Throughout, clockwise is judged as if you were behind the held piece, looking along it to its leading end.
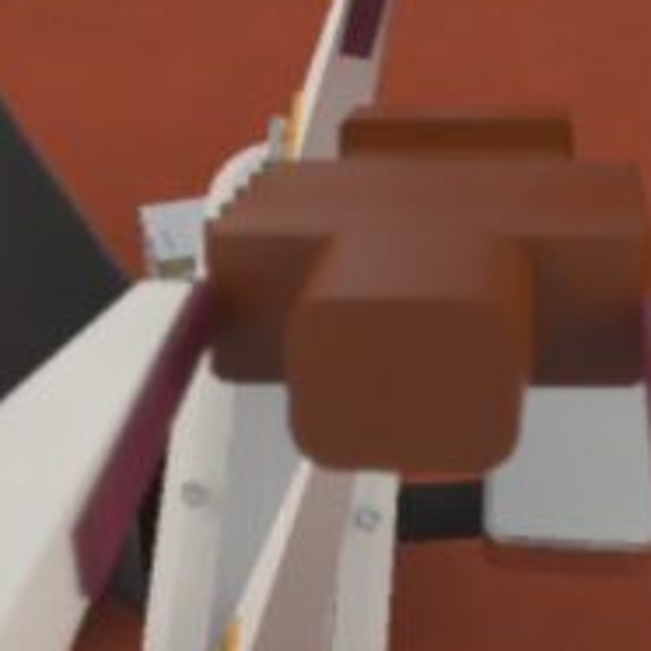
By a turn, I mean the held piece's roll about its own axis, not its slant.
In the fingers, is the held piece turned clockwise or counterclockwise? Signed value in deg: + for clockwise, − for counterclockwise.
-1

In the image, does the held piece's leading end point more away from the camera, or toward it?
Away
